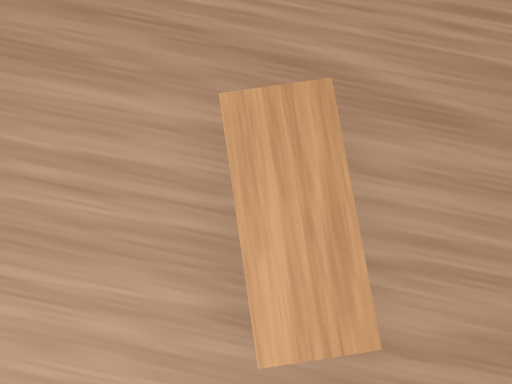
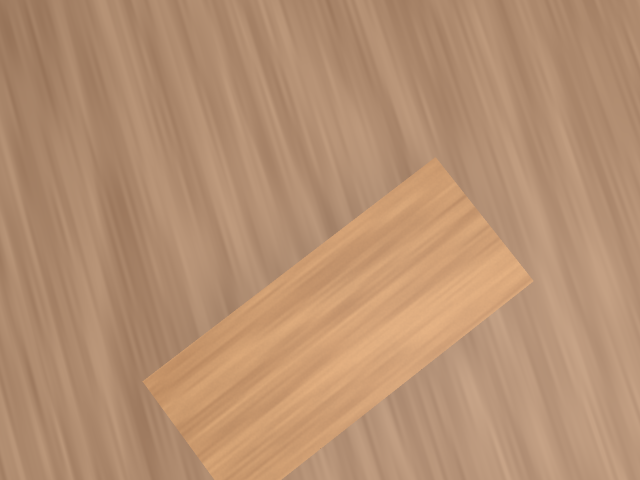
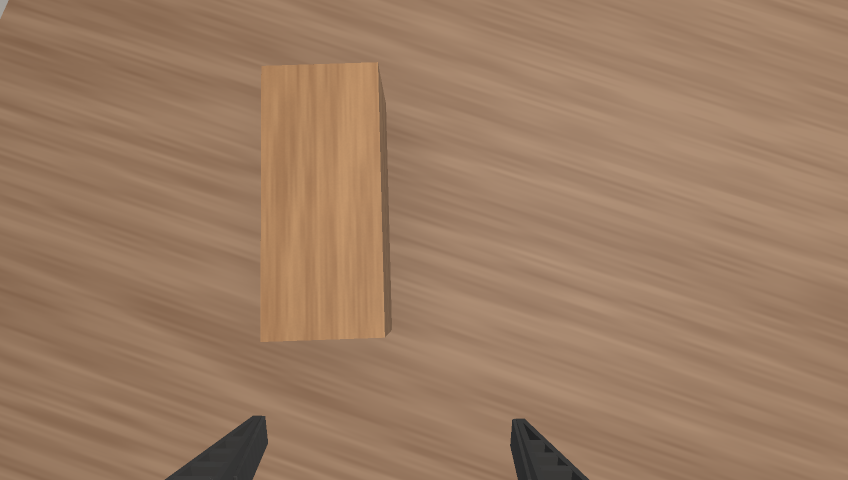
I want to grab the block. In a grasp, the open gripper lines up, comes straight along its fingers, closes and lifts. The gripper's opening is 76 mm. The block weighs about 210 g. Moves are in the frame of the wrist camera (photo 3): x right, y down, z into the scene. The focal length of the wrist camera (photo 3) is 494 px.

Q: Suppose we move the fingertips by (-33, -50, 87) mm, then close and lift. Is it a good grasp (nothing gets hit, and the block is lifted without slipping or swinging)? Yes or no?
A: Yes
